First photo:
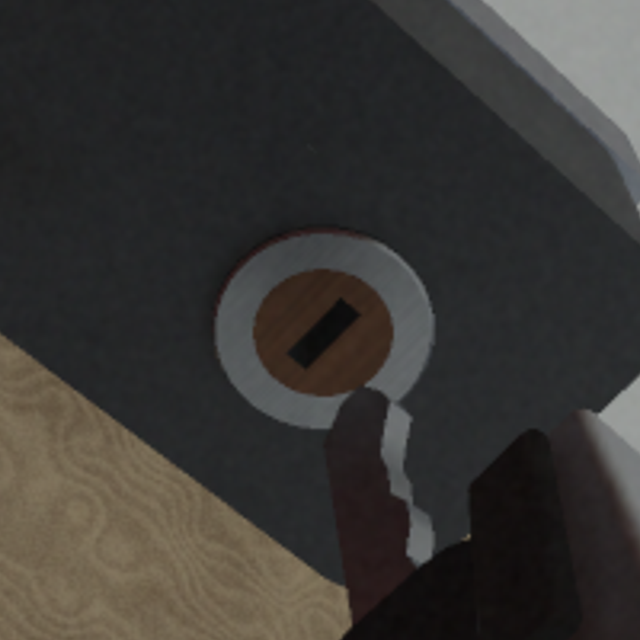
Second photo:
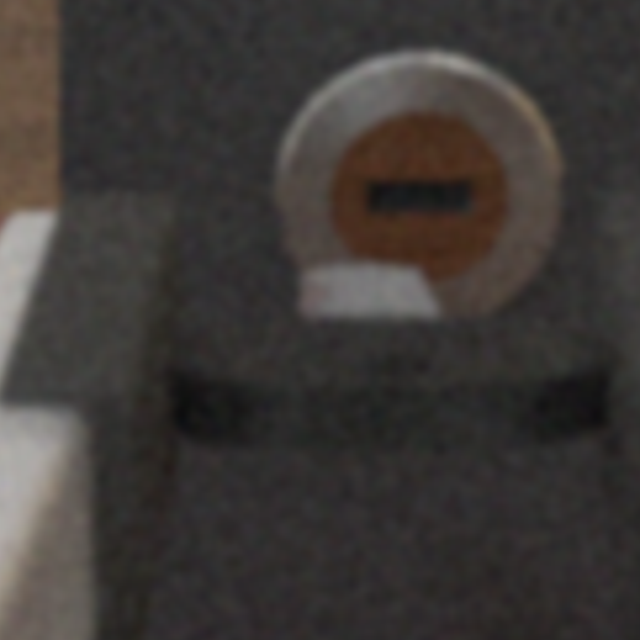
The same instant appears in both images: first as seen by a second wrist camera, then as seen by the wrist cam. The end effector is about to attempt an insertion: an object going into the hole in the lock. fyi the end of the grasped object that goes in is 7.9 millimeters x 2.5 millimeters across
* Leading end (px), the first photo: (361, 401)
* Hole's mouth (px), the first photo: (323, 333)
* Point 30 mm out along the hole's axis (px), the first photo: (321, 484)
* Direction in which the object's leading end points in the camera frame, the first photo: [-0.14, -0.53, 0.83]
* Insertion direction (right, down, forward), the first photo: [-0.04, -0.41, 0.91]
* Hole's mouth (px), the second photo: (419, 197)
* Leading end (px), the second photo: (356, 283)
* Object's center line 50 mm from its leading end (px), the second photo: (401, 416)
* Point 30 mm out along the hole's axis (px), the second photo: (432, 321)
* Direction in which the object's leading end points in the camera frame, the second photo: [-0.07, 0.06, 1.00]
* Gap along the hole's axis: 22.0 mm
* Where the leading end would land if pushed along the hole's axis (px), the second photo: (354, 196)
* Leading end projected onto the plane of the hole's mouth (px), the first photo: (358, 300)

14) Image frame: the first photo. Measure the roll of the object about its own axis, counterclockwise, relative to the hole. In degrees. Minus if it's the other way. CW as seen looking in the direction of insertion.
0

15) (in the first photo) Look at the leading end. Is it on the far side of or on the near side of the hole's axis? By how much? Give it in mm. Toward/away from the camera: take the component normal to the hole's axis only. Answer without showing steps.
Near side, 3.6 mm

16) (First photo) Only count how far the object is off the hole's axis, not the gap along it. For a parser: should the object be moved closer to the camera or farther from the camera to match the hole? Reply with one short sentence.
It should be moved farther from the camera.

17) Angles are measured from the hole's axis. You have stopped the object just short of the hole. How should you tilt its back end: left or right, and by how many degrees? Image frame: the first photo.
Left, 6°

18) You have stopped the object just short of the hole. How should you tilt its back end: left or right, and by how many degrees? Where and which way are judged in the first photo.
Left, 6°

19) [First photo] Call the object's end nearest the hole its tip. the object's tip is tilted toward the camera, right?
yes

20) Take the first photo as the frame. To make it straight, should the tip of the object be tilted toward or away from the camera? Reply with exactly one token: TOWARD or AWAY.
AWAY

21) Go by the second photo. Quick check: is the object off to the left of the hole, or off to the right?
It's off to the left.

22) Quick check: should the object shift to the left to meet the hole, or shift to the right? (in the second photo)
It should shift to the right.
